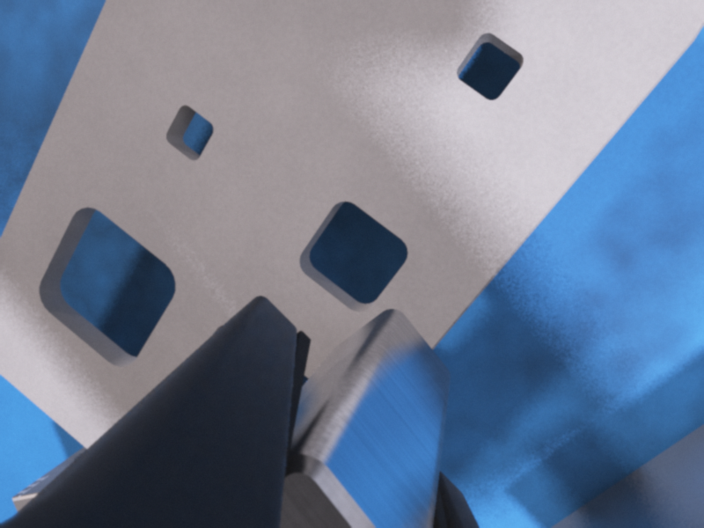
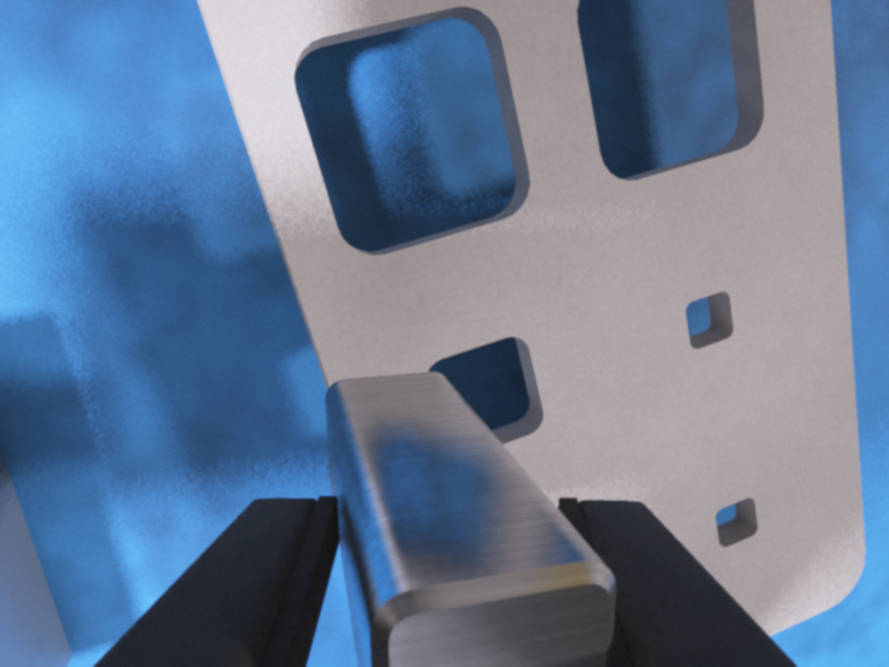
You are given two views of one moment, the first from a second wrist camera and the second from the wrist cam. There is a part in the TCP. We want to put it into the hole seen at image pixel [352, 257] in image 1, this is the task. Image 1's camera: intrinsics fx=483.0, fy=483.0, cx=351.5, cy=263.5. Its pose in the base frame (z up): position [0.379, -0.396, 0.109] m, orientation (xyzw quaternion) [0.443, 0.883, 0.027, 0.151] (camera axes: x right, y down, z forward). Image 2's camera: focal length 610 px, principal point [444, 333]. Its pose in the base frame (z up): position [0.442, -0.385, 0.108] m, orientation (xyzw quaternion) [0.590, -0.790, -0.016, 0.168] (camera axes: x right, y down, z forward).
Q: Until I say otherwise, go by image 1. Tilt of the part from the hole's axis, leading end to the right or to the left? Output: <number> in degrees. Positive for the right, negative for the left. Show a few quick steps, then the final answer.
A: Leading end at [388, 365]
30 mm back along its center line: [339, 477]
If it were straight, that would be at [339, 477]
The difference has a component of 0.0 px to the right
At about 9.49 px/mm, that's 0.0 / 9.49 = 0.0 mm
Its back end leans asin(0.0 / 30) = 0° that way
So: 0
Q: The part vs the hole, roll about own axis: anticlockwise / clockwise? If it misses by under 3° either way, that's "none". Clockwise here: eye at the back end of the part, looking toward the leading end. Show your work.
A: Across its leading end, its midline runs from [362, 333] to [415, 398]
Matched to the hole, that would run from [355, 339] to [422, 392]
So it's rolled about 14° clockwise
So: clockwise
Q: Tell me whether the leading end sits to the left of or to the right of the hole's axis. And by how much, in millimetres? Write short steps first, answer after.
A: Leading end at [388, 365], hole at [352, 257]
Gap along the axis ≈ 14.5 mm
Pushed straight in, it lands at [401, 336]
Its miss has a component of 50.7 px to the right
Scale that way ≈ 5.18 px/mm
Offset = 50.7 / 5.18 = 9.8 mm
So: 9.8 mm right
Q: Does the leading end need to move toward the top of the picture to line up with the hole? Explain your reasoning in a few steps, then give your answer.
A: Leading end at [388, 365], hole at [352, 257]
Gap along the axis ≈ 14.5 mm
Pushed straight in, it lands at [401, 336]
Its miss has a component of 76.1 px toward the bottom of the picture
Scale that way ≈ 5.1 px/mm
Offset = 76.1 / 5.1 = 14.9 mm
So: yes
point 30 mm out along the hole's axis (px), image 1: [296, 296]
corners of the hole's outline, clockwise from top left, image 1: [341, 194], [414, 249], [362, 318], [293, 265]
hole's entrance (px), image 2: [486, 398]
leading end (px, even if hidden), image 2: [389, 431]
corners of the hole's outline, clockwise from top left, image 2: [421, 365], [525, 331], [547, 428], [449, 463]
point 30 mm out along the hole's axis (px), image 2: [572, 486]
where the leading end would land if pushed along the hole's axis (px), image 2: [373, 395]
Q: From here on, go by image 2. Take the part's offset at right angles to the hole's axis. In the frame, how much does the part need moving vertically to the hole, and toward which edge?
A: 2.0 mm, toward the bottom edge
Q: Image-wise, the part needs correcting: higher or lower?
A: Lower
